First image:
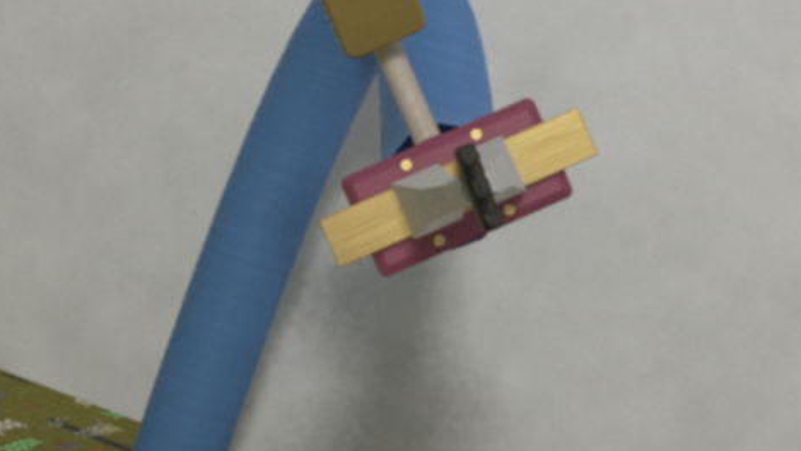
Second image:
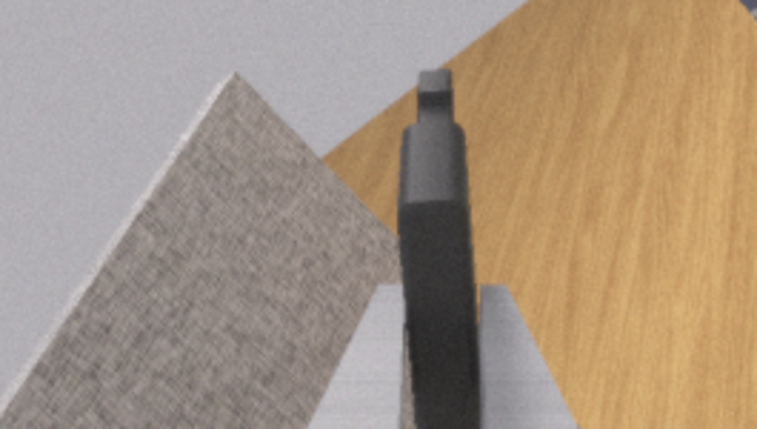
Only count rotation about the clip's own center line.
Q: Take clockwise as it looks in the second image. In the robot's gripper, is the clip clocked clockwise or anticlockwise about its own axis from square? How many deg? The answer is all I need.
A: 4° anticlockwise

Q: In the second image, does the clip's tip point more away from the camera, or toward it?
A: Away

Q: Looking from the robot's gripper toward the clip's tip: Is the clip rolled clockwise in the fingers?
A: No

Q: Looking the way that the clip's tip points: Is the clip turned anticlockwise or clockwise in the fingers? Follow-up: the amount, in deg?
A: 4° anticlockwise
